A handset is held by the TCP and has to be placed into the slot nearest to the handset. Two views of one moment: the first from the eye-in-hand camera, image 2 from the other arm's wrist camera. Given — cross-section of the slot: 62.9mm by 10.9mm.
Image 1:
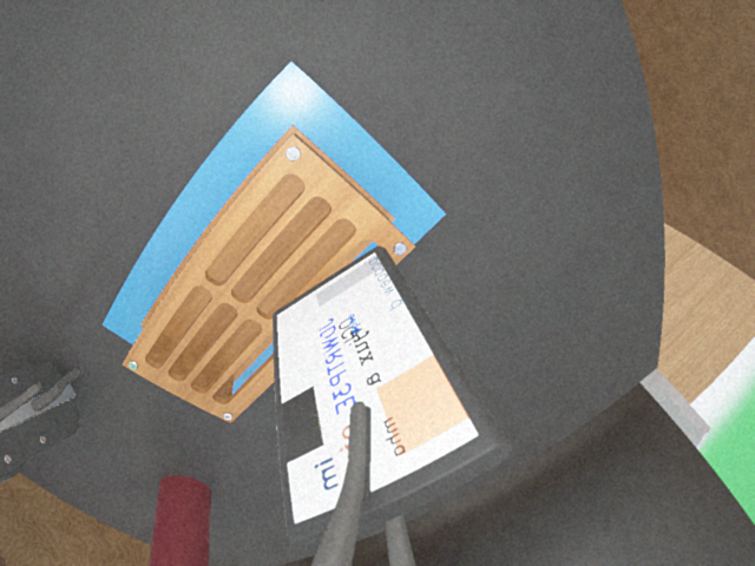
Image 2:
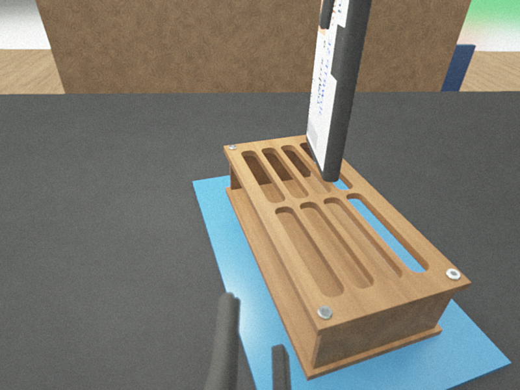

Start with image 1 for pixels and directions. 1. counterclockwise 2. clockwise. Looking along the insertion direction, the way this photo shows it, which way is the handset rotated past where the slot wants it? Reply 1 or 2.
2
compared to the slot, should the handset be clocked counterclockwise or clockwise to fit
counterclockwise
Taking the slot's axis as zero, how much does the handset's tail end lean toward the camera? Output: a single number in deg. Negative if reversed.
1
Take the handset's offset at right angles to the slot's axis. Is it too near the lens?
Yes
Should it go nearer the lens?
No
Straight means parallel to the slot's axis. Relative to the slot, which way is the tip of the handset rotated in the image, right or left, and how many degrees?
Left, 2 degrees
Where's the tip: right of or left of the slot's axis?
right
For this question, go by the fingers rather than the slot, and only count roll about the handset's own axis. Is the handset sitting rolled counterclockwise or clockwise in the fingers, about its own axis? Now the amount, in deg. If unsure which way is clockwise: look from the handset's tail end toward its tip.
0°
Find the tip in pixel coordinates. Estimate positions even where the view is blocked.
(329, 287)
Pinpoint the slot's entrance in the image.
(327, 289)
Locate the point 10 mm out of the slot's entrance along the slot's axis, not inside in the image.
(329, 301)
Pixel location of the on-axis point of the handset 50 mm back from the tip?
(349, 358)
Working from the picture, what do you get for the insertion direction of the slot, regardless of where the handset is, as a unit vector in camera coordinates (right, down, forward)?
[-0.21, -0.50, 0.84]
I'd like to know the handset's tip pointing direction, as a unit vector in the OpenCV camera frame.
[-0.24, -0.48, 0.84]
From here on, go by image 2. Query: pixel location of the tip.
(320, 158)
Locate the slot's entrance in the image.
(323, 163)
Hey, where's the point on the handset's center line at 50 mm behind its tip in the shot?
(331, 82)
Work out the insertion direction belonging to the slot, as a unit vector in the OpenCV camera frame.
[-0.02, 0.80, 0.59]
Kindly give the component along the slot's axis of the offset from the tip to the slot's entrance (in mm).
3 mm
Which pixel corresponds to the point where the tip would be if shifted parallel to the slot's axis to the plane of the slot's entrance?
(319, 161)
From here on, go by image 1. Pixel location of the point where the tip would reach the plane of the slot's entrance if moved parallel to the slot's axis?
(328, 284)
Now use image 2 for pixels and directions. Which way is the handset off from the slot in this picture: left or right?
left
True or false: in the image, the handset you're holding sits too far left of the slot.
True
